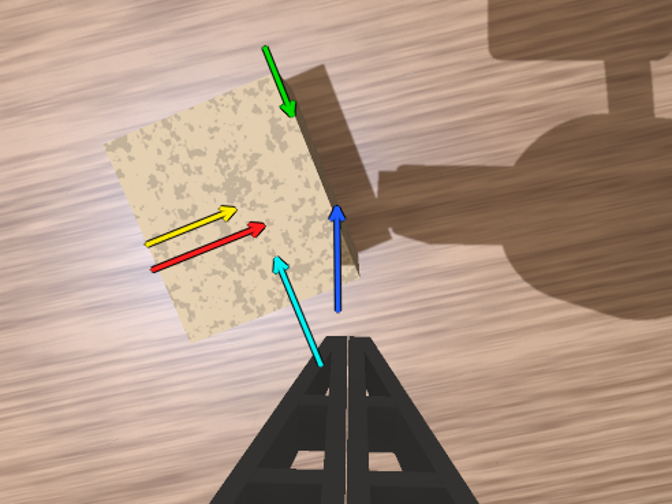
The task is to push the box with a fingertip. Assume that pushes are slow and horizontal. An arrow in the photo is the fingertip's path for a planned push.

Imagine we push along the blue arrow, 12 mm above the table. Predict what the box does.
It slides, and turns counterclockwise by about 20° (seen from above).

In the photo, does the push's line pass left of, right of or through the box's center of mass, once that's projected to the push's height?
Right of it

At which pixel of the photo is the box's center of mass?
(245, 205)

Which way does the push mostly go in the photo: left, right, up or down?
up
